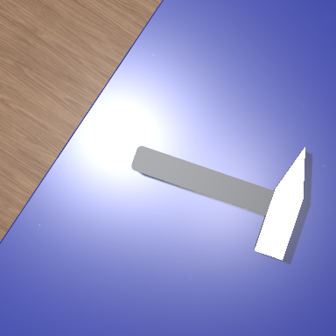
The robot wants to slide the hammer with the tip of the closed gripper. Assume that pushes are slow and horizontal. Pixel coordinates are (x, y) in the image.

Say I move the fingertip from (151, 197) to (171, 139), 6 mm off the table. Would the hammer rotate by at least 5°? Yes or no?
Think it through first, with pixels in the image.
In the image, it goes mostly up.
The center of mass is at (275, 209).
The push's line passes left of the center of mass.
Pushing up, left of the center of mass, turns it clockwise.
Answer: Yes
